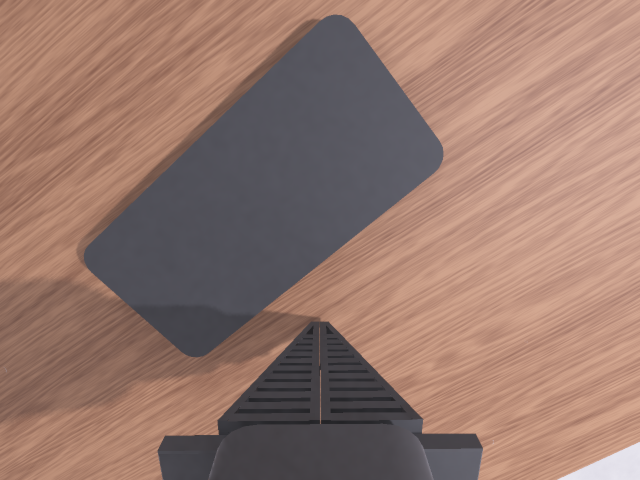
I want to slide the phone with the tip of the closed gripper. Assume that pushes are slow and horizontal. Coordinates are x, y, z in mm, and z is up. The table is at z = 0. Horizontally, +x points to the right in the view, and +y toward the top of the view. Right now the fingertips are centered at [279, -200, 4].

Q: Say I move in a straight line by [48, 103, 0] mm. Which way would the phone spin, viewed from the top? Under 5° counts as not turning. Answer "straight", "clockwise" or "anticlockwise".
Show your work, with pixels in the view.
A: The push goes from [319, 326] to [443, 92].
In the view, it goes mostly up.
The center of mass is at [257, 207].
The push's line passes right of the center of mass.
Pushing up, right of the center of mass, turns it counterclockwise.
Answer: anticlockwise

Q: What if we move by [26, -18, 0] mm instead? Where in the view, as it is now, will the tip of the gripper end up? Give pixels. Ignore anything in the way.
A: [371, 357]
